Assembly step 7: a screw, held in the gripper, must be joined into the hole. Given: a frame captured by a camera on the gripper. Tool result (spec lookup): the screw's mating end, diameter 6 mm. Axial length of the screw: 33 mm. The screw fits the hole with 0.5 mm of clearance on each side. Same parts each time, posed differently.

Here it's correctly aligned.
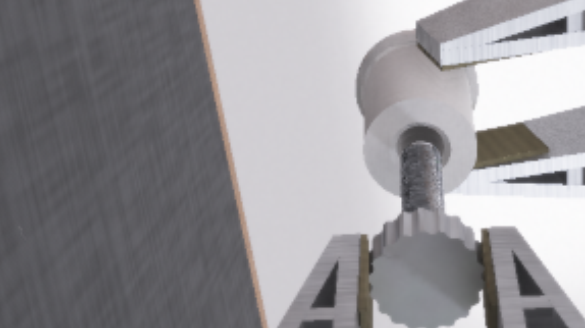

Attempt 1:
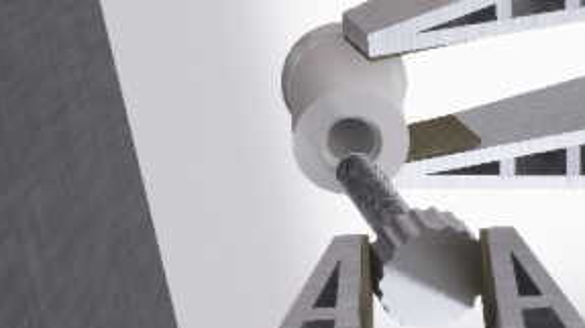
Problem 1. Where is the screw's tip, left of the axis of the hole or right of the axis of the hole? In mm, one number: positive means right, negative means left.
0.1
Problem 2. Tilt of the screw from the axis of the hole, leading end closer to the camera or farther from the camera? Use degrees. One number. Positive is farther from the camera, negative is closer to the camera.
0
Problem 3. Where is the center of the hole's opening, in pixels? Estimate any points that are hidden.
(351, 143)
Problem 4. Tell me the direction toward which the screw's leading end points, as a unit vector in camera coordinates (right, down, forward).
[-0.36, -0.36, 0.86]

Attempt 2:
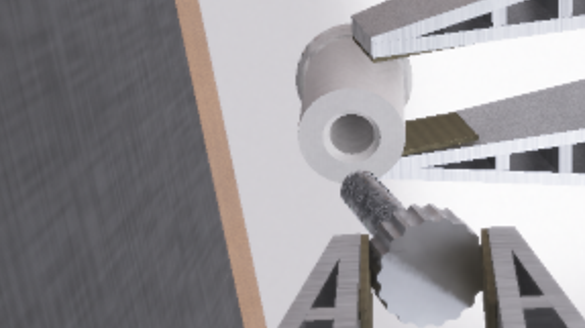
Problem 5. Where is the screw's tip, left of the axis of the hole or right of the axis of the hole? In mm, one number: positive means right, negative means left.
1.5
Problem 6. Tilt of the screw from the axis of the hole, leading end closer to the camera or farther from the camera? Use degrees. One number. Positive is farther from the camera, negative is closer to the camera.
10
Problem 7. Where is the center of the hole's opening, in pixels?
(351, 137)
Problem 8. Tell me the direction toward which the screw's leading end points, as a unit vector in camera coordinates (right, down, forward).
[-0.34, -0.26, 0.90]

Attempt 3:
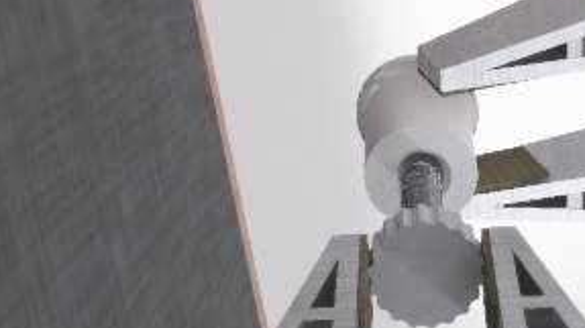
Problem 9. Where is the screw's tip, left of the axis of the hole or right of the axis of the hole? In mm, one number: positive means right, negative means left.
-0.1
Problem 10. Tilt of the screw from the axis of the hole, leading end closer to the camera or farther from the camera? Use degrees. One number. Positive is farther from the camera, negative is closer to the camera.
7
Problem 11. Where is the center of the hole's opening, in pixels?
(420, 176)
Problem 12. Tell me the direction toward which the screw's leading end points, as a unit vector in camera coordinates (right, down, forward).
[-0.06, -0.30, 0.95]

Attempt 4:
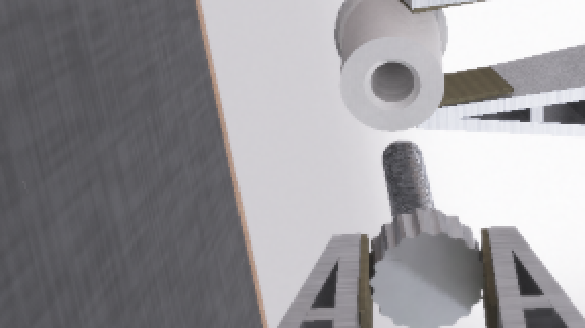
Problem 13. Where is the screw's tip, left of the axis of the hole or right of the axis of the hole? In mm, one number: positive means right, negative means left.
1.3
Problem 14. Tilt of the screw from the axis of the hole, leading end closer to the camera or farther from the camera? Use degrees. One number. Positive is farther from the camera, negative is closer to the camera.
-1
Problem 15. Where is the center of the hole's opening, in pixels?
(392, 84)
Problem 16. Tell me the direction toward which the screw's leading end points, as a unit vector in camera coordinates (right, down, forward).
[-0.14, -0.43, 0.89]

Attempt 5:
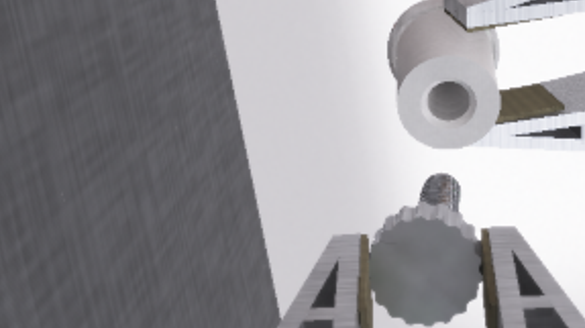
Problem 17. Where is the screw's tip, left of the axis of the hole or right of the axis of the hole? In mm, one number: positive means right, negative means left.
-2.2
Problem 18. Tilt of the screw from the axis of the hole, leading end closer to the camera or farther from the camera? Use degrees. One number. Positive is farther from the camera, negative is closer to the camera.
11
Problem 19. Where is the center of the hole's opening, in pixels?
(448, 103)
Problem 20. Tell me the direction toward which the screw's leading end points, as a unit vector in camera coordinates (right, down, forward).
[0.04, -0.24, 0.97]

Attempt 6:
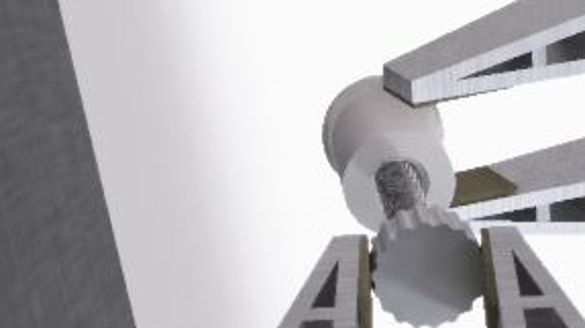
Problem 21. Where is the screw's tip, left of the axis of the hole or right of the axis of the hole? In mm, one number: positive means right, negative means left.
-0.3
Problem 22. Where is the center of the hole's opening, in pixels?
(399, 184)
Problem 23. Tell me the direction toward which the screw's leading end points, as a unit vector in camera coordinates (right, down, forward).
[-0.18, -0.32, 0.93]
